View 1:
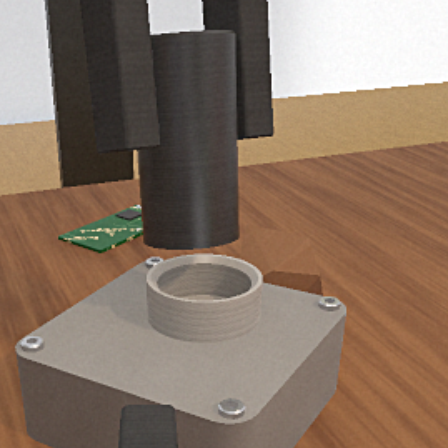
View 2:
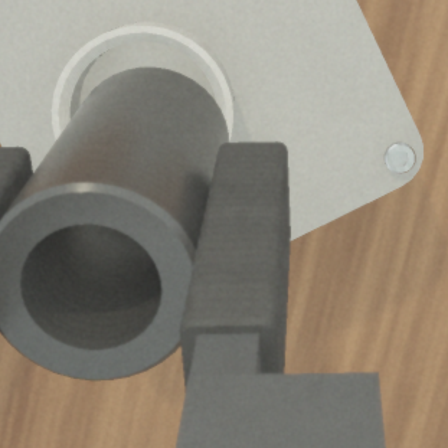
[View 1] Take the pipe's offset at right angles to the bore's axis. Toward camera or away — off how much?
0.8 mm away from the camera.

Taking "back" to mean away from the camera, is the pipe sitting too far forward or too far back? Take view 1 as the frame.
too far back

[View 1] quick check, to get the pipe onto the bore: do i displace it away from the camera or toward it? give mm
toward the camera, 0.8 mm

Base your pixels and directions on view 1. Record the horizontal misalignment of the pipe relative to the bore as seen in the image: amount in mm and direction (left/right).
3.6 mm left

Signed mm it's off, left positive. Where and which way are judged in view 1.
3.6 mm

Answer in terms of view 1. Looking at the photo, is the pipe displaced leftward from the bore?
Yes

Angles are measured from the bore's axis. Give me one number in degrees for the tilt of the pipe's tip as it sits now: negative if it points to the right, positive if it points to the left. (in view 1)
-3°

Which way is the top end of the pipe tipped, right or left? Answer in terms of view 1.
It's tipped left.

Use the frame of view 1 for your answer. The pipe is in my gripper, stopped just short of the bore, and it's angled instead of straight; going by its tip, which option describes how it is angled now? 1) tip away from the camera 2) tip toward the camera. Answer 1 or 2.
2
